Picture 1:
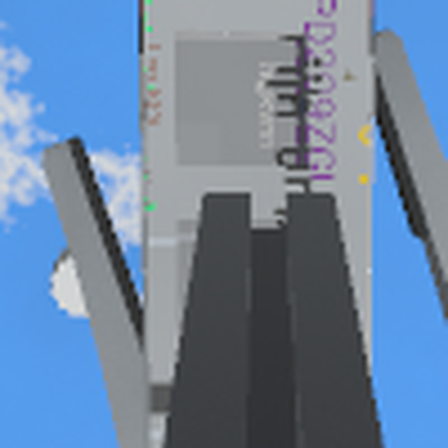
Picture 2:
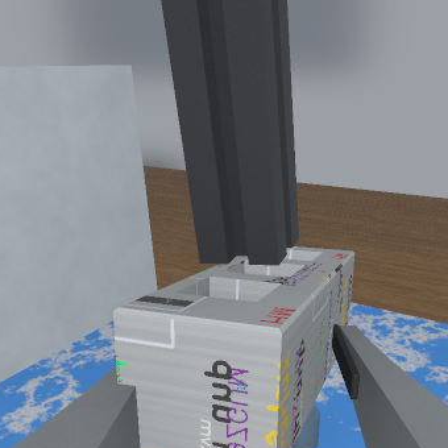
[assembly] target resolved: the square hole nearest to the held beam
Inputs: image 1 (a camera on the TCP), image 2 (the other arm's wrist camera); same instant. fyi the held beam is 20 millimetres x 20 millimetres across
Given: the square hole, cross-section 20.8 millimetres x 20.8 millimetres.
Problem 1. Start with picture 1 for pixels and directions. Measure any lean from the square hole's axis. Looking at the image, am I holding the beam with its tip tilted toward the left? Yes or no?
No
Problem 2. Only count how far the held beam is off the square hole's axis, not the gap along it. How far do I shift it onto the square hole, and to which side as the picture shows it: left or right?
3.6 mm to the left
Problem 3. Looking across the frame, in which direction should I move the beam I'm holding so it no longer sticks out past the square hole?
To the left.
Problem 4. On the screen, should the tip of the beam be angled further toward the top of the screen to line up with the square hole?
No
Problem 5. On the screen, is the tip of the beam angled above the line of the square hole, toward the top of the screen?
Yes
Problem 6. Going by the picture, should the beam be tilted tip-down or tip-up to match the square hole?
tip-down
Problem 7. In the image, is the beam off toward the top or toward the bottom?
Top
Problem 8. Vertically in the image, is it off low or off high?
High
